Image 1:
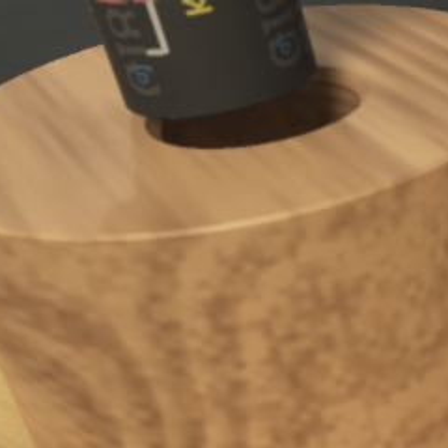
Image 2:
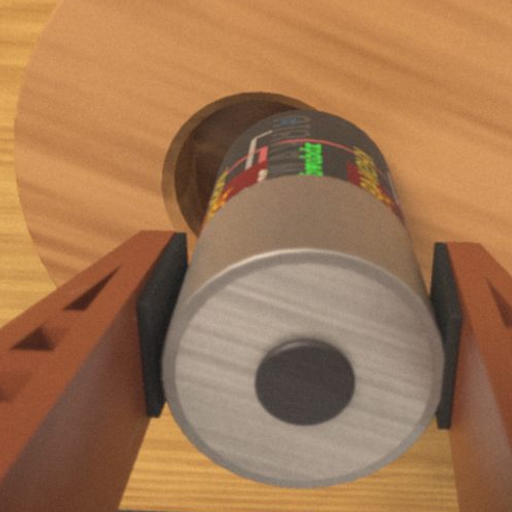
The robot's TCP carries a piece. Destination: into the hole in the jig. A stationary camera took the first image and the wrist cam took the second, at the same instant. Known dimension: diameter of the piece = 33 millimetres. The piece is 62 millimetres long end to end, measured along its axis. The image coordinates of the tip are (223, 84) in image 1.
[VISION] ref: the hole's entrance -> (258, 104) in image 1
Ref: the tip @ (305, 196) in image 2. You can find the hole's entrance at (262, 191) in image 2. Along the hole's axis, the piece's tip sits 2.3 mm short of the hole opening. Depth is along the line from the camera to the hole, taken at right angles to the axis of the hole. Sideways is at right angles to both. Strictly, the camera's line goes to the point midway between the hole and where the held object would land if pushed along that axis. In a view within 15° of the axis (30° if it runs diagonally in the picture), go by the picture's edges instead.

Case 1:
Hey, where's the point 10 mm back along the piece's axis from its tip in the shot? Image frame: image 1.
(205, 27)
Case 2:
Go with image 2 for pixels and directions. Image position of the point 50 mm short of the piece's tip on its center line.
(305, 331)
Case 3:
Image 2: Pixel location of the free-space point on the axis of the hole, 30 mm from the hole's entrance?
(244, 258)
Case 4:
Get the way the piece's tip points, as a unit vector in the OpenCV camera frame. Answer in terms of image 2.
[-0.05, -0.43, 0.90]
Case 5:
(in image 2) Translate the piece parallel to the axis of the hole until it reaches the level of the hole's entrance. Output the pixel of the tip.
(305, 192)
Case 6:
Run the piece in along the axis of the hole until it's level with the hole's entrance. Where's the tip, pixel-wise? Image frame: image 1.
(226, 97)
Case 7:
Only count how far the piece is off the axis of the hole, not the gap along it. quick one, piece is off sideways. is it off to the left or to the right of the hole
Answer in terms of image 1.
to the left
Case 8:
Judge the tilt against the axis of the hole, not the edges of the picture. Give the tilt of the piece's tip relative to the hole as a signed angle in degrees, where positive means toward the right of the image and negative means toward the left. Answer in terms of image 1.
+2°
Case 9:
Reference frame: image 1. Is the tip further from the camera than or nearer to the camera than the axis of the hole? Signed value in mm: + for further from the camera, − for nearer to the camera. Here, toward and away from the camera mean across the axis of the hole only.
7
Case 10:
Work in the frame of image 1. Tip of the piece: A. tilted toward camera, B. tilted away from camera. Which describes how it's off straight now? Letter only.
A
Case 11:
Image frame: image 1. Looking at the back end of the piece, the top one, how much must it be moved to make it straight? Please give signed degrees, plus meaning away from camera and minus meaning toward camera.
-2°
